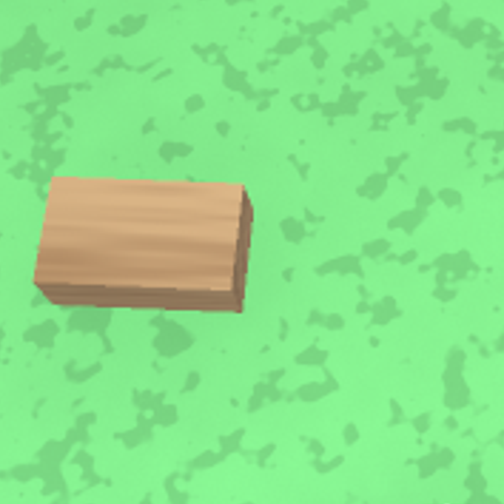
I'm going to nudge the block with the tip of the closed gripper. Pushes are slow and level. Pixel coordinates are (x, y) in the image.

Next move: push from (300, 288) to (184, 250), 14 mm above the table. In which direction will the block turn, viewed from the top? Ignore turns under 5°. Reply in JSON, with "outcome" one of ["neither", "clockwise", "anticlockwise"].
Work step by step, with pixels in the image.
In the image, it goes mostly left.
The center of mass is at (147, 244). Projected to the push's height, it's at (144, 239).
The push's line passes through the center of mass.
Pushing left, through the center of mass, slides it with almost no turn.
Answer: {"outcome": "neither"}
